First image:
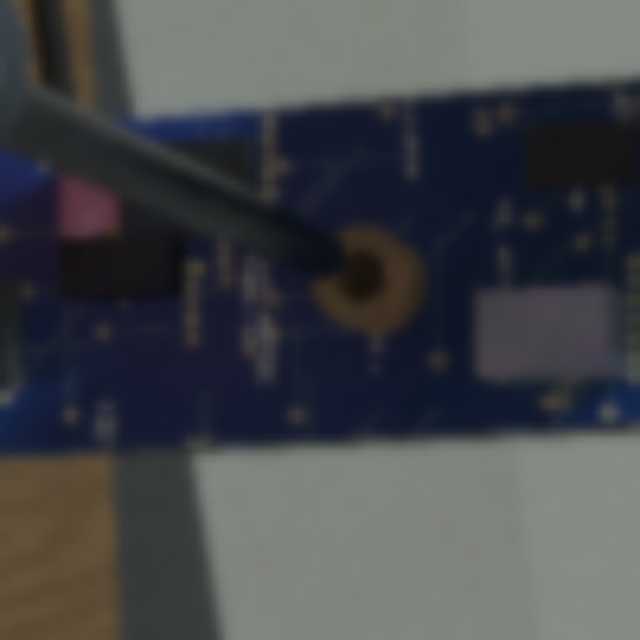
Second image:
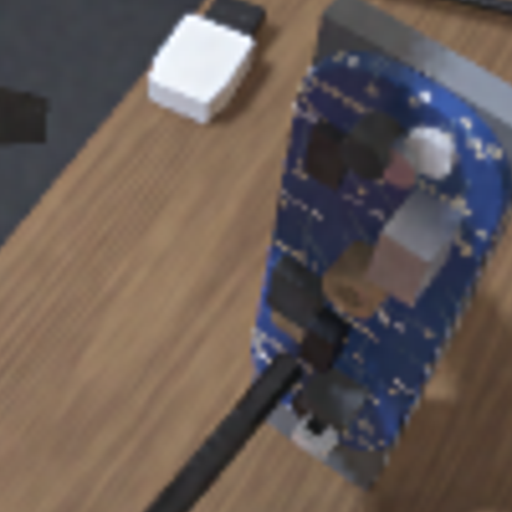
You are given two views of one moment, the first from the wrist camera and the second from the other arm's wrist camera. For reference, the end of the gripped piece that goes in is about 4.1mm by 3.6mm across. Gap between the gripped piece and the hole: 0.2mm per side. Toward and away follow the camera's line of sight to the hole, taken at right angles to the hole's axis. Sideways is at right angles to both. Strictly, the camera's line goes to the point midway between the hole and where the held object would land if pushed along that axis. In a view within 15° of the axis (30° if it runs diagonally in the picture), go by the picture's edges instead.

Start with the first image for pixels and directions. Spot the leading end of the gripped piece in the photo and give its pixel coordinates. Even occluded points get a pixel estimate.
(323, 256)
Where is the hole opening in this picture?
(360, 276)
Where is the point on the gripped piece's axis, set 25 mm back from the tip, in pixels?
(235, 215)
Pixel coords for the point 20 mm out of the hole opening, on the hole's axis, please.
(296, 247)
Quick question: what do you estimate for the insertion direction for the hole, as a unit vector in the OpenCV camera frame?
[0.39, -0.02, 0.92]
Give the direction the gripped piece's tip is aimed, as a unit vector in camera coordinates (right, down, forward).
[0.39, -0.02, 0.92]
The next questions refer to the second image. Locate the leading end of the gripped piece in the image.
(291, 362)
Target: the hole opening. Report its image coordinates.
(347, 296)
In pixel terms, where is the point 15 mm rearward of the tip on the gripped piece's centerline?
(217, 452)
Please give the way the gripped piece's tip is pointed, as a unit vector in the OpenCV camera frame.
[0.63, -0.67, 0.39]
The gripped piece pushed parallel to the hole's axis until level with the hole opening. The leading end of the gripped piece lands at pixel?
(346, 295)
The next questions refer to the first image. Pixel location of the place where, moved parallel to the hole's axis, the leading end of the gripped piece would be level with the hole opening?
(361, 273)
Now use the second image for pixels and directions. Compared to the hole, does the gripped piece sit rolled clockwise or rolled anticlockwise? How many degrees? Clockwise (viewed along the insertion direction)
Can't tell exactly from this view: somewhere between 4 degrees clockwise and 26 degrees anticlockwise. A closer look or another angle would help.
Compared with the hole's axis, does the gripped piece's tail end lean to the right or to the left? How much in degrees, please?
0 degrees
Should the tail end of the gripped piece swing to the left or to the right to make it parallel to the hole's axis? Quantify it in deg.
0 degrees
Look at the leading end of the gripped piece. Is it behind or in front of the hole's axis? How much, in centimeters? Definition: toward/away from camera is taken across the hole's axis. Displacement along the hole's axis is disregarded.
0.00 cm
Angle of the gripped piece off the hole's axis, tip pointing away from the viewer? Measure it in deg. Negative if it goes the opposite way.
0
